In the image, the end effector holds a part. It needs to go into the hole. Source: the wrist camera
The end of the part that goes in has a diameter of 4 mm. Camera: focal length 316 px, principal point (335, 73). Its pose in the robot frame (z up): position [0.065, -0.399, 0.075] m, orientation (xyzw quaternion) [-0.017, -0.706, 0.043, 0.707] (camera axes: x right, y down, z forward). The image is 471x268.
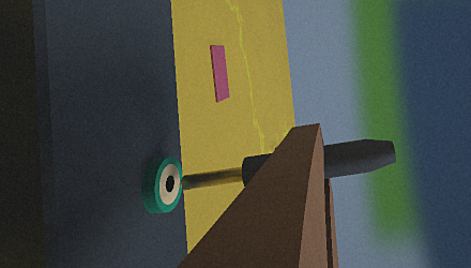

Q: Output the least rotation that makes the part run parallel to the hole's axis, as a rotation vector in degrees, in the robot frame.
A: [-4, -1, 0]
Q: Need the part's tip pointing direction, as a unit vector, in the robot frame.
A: [-0.02, 0.07, -1.00]
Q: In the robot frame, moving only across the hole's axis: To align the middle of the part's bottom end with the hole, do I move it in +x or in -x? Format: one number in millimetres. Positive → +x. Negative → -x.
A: 1.8
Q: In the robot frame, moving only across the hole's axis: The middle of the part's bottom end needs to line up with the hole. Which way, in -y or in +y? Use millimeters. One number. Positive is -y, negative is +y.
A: 0.5
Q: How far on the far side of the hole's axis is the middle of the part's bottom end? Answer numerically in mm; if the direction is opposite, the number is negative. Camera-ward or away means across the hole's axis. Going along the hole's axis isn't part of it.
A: 1.9
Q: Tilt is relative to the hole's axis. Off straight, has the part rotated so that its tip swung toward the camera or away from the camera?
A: Away from the camera
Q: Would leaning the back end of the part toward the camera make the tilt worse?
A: Yes
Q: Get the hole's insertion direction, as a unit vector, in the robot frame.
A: [0.00, 0.00, -1.00]
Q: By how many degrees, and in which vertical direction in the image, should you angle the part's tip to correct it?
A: 3° up
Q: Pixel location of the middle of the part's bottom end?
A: (183, 182)
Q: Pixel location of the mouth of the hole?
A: (169, 183)
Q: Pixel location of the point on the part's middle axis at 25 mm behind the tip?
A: (272, 169)
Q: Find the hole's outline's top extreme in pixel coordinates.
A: (170, 175)
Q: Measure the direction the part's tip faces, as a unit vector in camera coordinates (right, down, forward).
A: [-0.99, 0.15, 0.02]
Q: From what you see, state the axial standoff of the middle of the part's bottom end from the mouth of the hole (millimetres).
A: 2.7
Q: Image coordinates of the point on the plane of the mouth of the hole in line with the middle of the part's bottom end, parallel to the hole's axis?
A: (173, 183)
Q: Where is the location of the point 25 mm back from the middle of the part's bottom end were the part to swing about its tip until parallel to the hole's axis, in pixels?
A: (273, 175)
